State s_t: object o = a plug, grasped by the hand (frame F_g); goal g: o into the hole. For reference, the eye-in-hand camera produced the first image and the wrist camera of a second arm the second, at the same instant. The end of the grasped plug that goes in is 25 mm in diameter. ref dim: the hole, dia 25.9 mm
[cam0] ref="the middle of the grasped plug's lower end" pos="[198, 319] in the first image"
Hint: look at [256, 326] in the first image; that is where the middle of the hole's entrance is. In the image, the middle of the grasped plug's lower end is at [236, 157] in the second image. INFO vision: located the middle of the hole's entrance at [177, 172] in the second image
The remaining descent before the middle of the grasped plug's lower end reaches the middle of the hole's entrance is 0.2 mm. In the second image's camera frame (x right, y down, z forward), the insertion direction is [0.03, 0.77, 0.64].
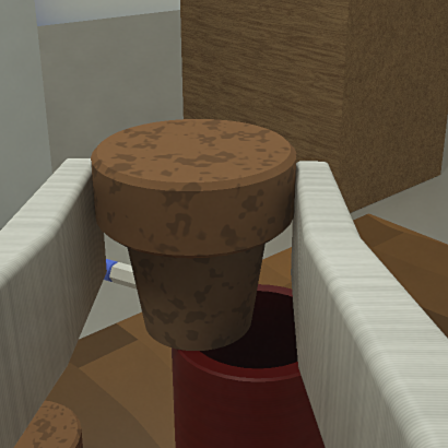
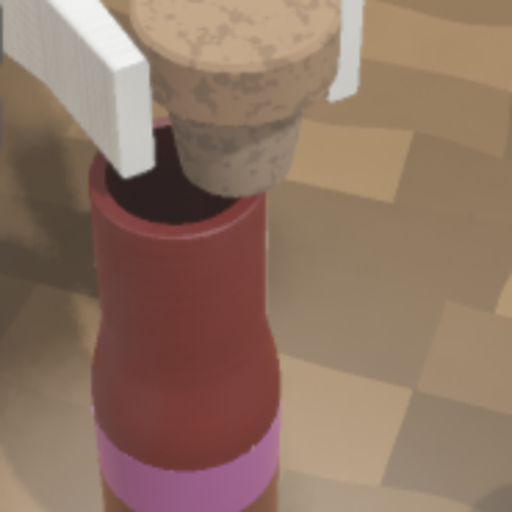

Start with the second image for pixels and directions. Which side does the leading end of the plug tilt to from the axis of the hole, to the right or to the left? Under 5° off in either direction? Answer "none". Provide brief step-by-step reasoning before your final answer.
Leading end at [236, 157]
30 mm back along its center line: [235, 23]
If it were straight, that would be at [235, 23]
The difference has a component of 0.0 px to the left
At about 6.03 px/mm, that's 0.0 / 6.03 = 0.0 mm
Its rear end leans asin(0.0 / 30) = 0° that way
Answer: none
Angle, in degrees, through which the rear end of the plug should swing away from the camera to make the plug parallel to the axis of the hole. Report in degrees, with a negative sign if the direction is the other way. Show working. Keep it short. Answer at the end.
Leading end at [236, 157]
30 mm back along its center line: [235, 23]
If it were straight, that would be at [235, 23]
The difference has a component of 0.0 px further from the camera
At about 3.65 px/mm, that's 0.0 / 3.65 = 0.0 mm
Its rear end leans asin(0.0 / 30) = 0° that way
Answer: 0
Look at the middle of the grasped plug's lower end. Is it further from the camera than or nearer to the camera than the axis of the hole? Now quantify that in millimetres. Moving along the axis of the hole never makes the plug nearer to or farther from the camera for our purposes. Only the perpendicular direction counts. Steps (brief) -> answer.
The second image: leading end at [236, 157], hole at [177, 172]
The first image: leading end at [198, 319], hole at [256, 326]
Let g be the gap along the axis, d the offset away from the second image's camera, and s the offset to the right in the second image
s ≈ 10.6 mm
In the second image it looks 2.3 mm out along the axis: 0.73 g + 0.68 d - 0.02 s = 2.3
In the first image it looks 1.1 mm out along the axis: 0.84 g - 0.49 d + 0.25 s = 1.1
Solving: g = 0.2 mm, d = 3.5 mm
Answer: 3.5 mm further
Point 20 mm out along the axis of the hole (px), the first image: [257, 229]
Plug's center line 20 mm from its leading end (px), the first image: [196, 224]
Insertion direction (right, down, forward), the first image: [-0.01, 0.93, 0.38]
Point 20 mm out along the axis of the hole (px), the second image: [173, 85]
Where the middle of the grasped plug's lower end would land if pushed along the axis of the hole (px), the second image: [236, 158]
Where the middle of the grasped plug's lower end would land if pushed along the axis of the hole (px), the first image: [198, 320]
